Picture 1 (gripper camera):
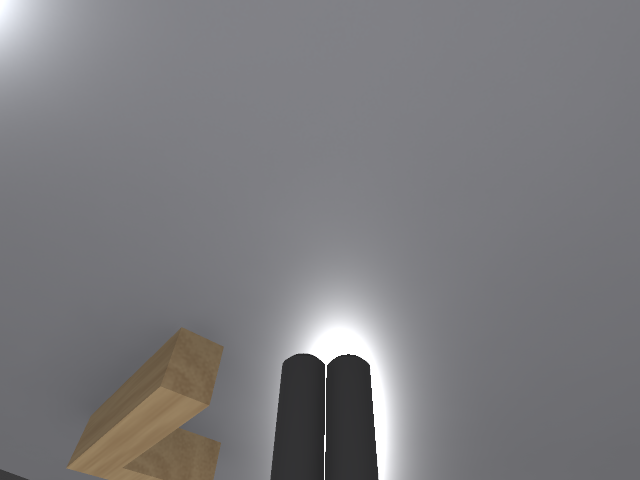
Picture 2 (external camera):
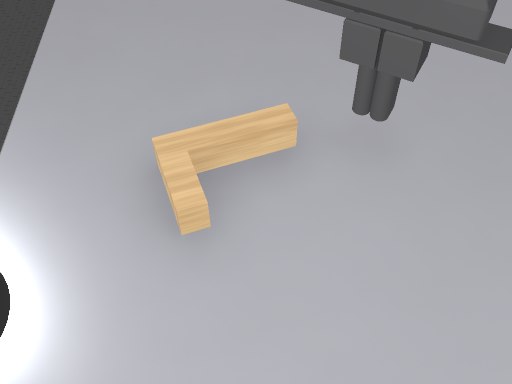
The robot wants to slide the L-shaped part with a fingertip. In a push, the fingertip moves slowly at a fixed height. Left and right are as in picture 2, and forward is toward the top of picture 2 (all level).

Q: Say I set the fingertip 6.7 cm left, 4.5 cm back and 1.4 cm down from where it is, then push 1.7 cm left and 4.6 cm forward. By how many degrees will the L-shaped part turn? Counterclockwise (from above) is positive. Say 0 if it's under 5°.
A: 30
